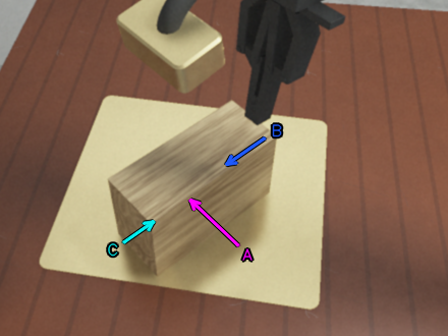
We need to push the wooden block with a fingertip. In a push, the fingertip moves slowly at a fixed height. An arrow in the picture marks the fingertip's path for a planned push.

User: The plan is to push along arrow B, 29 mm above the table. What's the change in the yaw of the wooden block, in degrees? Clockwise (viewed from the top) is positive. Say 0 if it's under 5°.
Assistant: 0
